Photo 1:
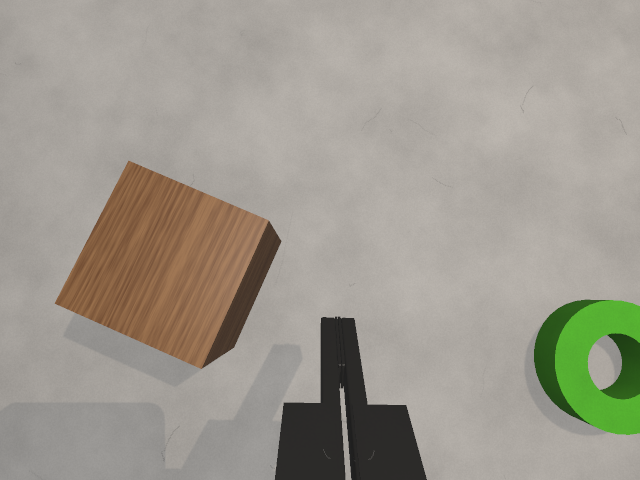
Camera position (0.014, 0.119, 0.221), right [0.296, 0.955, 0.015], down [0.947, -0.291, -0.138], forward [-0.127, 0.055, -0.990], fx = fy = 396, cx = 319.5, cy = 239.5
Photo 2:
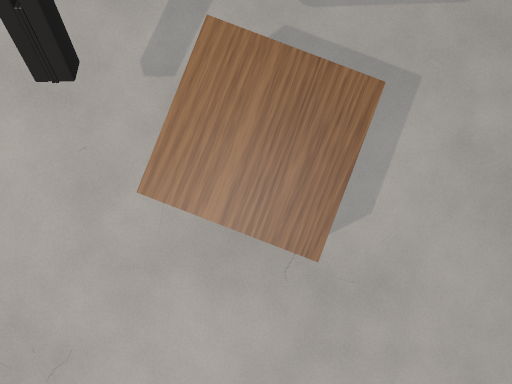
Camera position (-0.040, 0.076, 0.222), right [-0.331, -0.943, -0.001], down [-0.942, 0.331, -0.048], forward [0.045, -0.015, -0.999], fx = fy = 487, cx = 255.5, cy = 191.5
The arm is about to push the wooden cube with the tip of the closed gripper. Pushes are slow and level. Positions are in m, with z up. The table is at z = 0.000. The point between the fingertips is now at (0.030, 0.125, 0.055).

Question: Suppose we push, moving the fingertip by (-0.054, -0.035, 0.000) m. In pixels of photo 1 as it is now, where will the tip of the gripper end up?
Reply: (219, 228)

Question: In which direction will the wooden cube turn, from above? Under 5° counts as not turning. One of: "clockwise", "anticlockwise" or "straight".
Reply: anticlockwise
